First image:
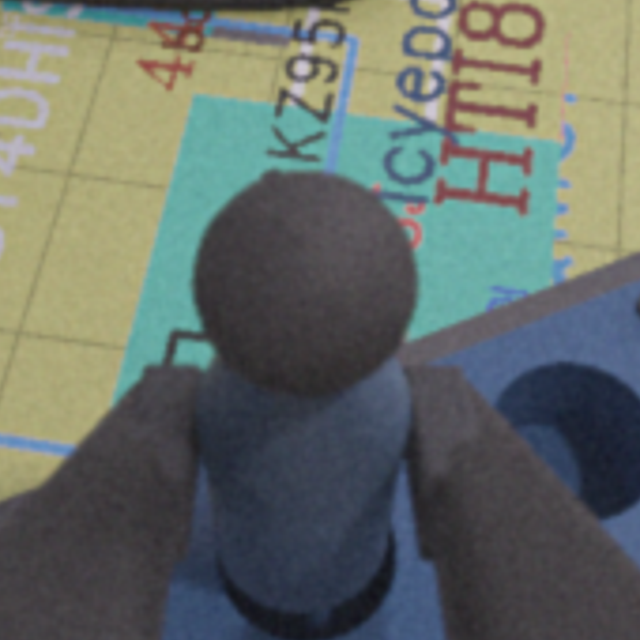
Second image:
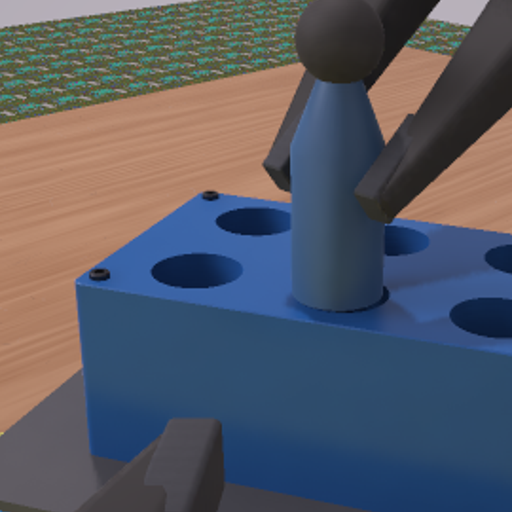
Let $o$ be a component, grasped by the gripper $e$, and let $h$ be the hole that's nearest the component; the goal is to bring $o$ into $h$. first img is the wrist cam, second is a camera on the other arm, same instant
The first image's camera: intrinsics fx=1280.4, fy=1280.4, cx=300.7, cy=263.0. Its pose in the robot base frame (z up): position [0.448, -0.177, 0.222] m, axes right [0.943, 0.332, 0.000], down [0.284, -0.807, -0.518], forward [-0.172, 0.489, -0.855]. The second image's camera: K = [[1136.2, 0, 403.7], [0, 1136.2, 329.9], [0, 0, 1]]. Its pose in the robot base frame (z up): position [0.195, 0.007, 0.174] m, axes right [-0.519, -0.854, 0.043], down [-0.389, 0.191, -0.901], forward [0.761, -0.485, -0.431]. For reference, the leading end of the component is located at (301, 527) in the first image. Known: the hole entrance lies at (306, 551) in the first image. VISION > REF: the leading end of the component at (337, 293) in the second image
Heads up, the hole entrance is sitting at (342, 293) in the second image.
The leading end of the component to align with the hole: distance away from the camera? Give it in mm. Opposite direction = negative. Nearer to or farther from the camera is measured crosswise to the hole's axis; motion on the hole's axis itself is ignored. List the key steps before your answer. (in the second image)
The second image: bottom at (337, 293), hole at (342, 293)
The first image: bottom at (301, 527), hole at (306, 551)
Let g be the gap along the axis, d the offset away from the second image's camera, and s the offset to the right in the second image
s ≈ -1.4 mm
In the second image it looks -0.1 mm out along the axis: 0.92 g + 0.4 d = -0.1
In the first image it looks 3.1 mm out along the axis: 0.32 g - 0.7 d - 0.64 s = 3.1
Solving: g = 1.1 mm, d = -2.7 mm
Answer: +2.7
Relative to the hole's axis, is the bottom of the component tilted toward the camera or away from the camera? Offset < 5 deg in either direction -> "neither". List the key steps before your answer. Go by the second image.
If it were straight, the component would be seen about 66° from end-on
It's seen about 66° from end-on
Its top leans 66 - 66 = 0°
Answer: neither
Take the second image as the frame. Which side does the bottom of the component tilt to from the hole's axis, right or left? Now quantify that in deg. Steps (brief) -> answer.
Bottom at (337, 293)
50 mm back along its center line: (339, 100)
If it were straight, that would be at (341, 100)
The difference has a component of 1.8 px left
At about 4.22 px/mm, that's 1.8 / 4.22 = 0.4 mm
Its top leans asin(0.4 / 50) = 0° that way
Answer: 0 deg
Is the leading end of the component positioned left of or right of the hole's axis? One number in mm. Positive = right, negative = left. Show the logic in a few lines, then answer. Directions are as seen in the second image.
Bottom at (337, 293), hole at (342, 293)
Gap along the axis ≈ 1.0 mm
Pushed straight in, it lands at (337, 297)
Its miss has a component of 5.4 px left
Scale that way ≈ 3.88 px/mm
Offset = 5.4 / 3.88 = 1.4 mm
Answer: -1.4
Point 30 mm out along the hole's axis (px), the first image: (308, 466)
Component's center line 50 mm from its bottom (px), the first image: (304, 356)
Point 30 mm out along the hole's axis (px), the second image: (345, 182)
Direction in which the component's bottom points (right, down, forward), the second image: [-0.03, 0.90, 0.43]
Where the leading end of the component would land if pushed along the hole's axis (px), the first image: (301, 530)
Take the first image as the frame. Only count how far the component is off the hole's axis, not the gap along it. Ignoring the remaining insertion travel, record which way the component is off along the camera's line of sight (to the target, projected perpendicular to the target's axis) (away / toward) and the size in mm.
Away, 3.0 mm
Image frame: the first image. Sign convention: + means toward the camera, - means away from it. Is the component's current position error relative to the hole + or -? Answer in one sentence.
The error is -.
